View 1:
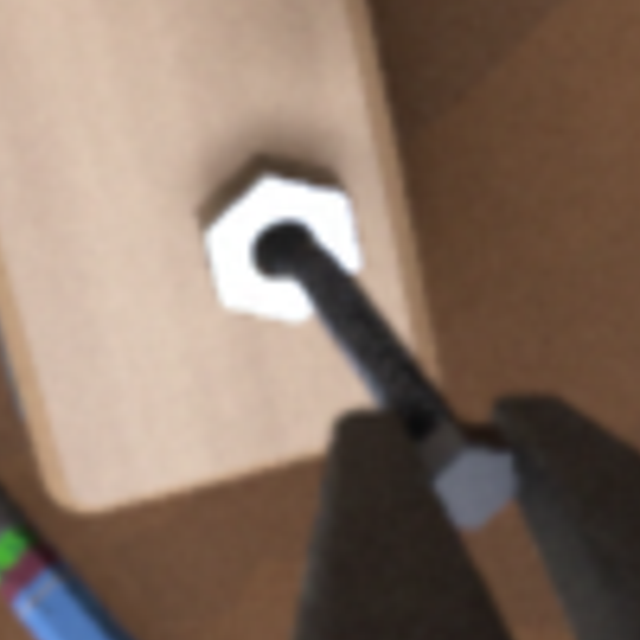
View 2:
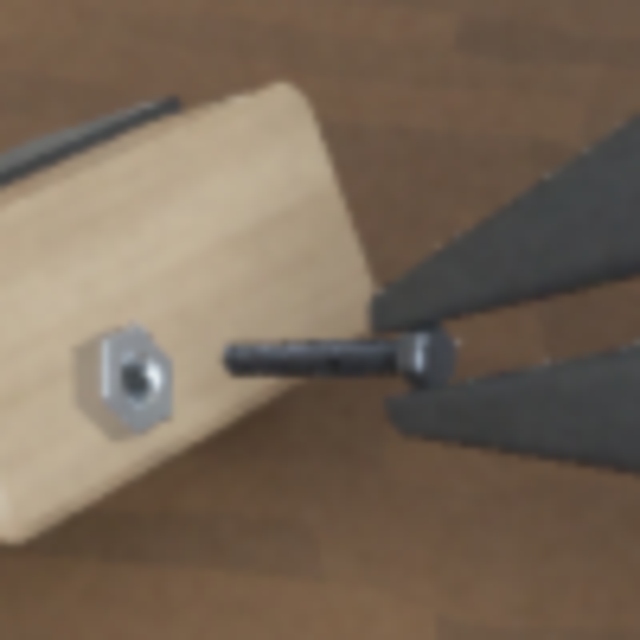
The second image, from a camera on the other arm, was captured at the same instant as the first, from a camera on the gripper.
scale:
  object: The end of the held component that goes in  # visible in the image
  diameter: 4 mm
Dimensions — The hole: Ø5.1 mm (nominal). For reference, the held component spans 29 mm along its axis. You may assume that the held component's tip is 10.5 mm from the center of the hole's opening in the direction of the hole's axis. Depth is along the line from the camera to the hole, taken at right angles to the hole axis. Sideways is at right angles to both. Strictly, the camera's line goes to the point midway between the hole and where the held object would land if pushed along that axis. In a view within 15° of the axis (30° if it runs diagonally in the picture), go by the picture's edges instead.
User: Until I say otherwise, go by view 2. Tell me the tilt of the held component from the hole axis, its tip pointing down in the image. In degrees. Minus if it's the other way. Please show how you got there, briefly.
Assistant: Tip at x=232, y=359
20 mm back along its center line: x=370, y=357
If it were straight, that would be at x=371, y=327
The difference has a component of 29.0 px down in the image
At about 9.46 px/mm, that's 29.0 / 9.46 = 3.1 mm
Its rear end leans asin(3.1 / 20) = 9° that way, so its tip points up in the image
Answer: -9

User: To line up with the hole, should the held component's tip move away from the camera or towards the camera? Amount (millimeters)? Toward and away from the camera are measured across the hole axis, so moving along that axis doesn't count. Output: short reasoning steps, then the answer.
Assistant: View 2: tip at x=232, y=359, hole at x=140, y=378
View 1: tip at x=313, y=265, hole at x=284, y=250
Let g be the gap along the axis, d the offset away from view 2's camera, and s the offset downward in view 2
s ≈ 0.2 mm
In view 2 it looks 10.4 mm out along the axis: 0.74 g + 0.68 d = 10.4
In view 1 it looks 1.8 mm out along the axis: 0.48 g - 0.83 d + 0.29 s = 1.8
Solving: g = 10.4 mm, d = 3.9 mm
Answer: 3.9 mm towards
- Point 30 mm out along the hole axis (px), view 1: x=366, y=454
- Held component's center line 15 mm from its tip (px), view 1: x=389, y=371
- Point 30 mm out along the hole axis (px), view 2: x=344, y=331
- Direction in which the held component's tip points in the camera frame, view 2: [-0.73, 0.01, 0.68]
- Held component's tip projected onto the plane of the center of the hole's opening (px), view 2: x=164, y=375
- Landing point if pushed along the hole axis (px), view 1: x=287, y=203
